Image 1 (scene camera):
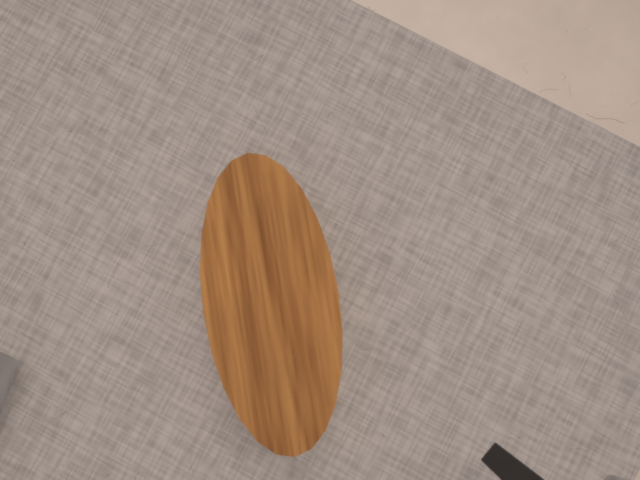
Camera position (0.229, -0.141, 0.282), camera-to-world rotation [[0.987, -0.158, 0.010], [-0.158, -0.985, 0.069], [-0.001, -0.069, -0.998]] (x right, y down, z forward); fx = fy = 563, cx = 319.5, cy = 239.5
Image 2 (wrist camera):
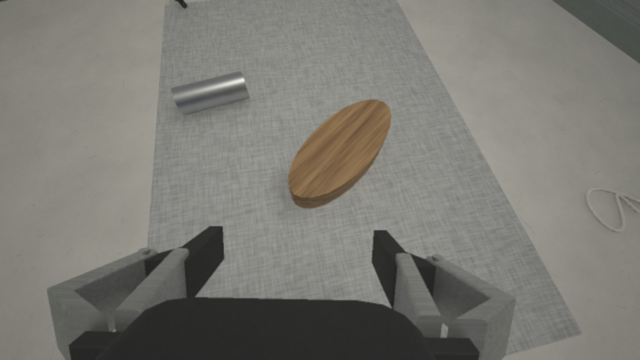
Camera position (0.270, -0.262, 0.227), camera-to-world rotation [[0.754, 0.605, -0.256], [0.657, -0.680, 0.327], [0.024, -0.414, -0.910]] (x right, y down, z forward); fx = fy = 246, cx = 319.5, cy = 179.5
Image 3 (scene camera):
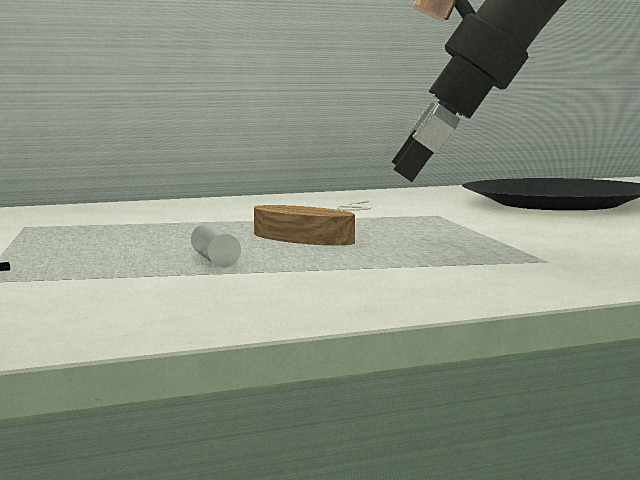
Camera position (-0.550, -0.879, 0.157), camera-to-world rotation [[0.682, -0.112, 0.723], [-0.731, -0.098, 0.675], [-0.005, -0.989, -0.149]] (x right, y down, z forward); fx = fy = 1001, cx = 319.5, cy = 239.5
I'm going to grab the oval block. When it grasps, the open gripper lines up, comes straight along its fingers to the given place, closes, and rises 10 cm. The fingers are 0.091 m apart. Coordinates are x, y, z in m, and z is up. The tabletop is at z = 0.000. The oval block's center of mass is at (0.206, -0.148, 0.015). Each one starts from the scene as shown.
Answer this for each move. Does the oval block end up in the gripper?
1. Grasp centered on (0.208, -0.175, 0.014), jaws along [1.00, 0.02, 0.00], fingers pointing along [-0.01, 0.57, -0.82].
Yes.
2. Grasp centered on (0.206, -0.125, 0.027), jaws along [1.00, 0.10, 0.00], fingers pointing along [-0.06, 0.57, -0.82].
Yes.
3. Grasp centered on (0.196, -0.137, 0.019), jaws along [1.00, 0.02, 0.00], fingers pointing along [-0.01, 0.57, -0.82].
Yes.
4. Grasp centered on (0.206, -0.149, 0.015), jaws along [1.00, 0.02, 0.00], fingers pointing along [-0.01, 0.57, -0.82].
Yes.
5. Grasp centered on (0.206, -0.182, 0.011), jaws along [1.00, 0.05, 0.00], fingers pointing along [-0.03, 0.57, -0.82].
Yes.
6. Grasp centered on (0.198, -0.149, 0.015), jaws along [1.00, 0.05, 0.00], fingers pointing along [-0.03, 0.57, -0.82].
Yes.
